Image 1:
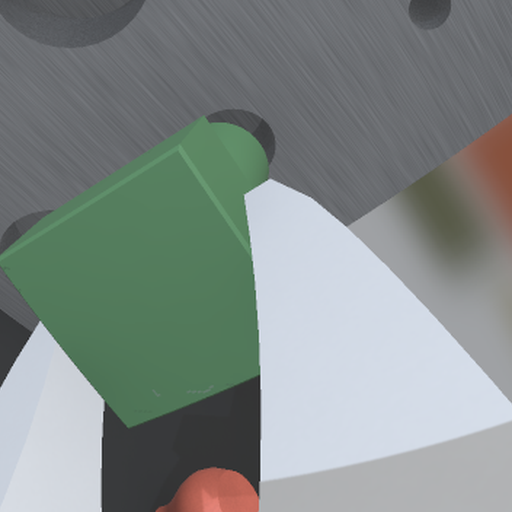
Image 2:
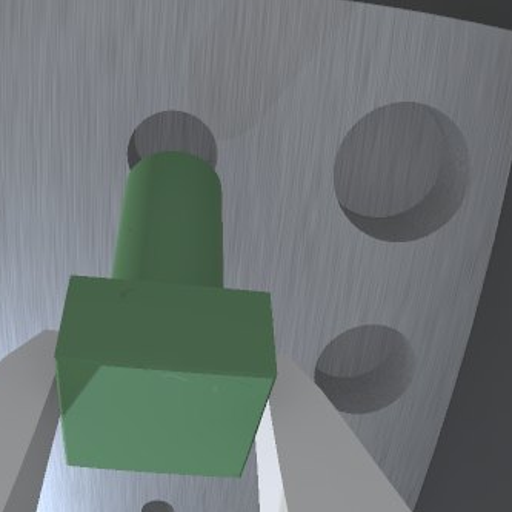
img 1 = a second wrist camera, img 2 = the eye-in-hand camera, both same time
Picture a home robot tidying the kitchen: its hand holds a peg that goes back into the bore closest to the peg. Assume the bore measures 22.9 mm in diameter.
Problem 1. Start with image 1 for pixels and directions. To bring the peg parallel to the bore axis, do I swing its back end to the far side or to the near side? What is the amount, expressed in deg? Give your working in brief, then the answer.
Tip at (221, 167)
50 mm back along its center line: (174, 259)
If it were straight, that would be at (243, 329)
The difference has a component of 65.8 px to the near side
At about 4.31 px/mm, that's 65.8 / 4.31 = 15.3 mm
Its back end leans asin(15.3 / 50) = 18° that way, so its tip points to the far side
=> 18° to the far side

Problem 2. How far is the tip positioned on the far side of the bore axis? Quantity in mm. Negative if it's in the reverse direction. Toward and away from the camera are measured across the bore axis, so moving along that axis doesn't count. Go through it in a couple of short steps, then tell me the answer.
Image 1: tip at (221, 167), bore at (231, 148)
Image 2: tip at (173, 185), bore at (172, 154)
Let g be the gap along the axis, d the offset away from image 1's camera, and s the offset to the right in image 1
s ≈ -3.1 mm
In image 1 it looks 3.9 mm out along the axis: 0.53 g + 0.85 d + 0.02 s = 3.9
In image 2 it looks 7.2 mm out along the axis: 0.23 g - 0.88 d - 0.41 s = 7.2
Solving: g = 12.9 mm, d = -3.4 mm
=> -3.4

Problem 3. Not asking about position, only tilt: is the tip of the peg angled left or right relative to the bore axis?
Right
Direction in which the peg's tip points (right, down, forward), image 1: [0.17, -0.20, 0.97]
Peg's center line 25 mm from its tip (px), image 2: (168, 258)
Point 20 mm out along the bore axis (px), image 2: (169, 175)
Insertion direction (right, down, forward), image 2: [-0.03, -0.46, 0.89]
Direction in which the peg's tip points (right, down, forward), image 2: [-0.01, -0.74, 0.67]
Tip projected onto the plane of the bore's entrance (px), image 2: (175, 172)
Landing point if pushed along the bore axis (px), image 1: (217, 139)

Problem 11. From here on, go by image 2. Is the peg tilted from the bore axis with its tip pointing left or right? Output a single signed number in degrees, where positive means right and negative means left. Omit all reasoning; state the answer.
1

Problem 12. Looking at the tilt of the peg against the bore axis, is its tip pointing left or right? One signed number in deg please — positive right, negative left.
1
